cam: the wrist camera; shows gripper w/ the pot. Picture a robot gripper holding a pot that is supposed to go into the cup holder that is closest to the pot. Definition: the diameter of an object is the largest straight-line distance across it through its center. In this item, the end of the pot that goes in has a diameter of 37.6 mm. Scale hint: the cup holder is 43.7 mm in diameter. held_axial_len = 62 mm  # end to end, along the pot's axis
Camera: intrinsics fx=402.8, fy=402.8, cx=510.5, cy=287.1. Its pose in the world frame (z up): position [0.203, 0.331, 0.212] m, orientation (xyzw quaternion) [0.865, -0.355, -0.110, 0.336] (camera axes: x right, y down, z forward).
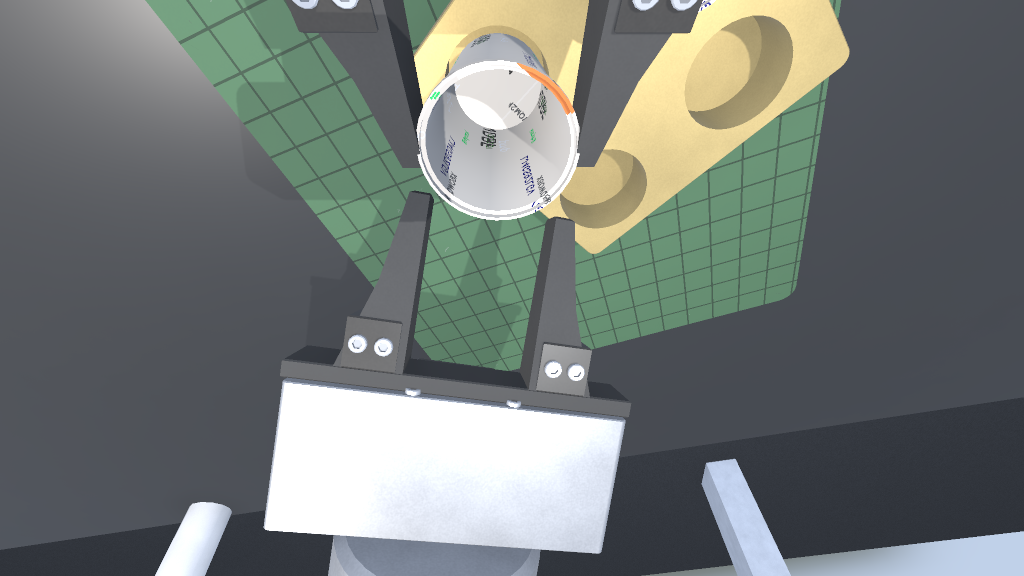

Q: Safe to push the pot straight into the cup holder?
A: Yes. It's lined up and straight, so slide it straight in.
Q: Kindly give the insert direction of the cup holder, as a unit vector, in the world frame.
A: [0.00, 0.00, -1.00]
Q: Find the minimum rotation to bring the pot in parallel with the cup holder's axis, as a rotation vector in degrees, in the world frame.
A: [0, 2, 0]
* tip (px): [497, 85]
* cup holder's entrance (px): [497, 87]
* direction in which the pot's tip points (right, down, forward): [-0.03, -0.68, 0.73]
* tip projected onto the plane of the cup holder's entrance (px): [497, 85]
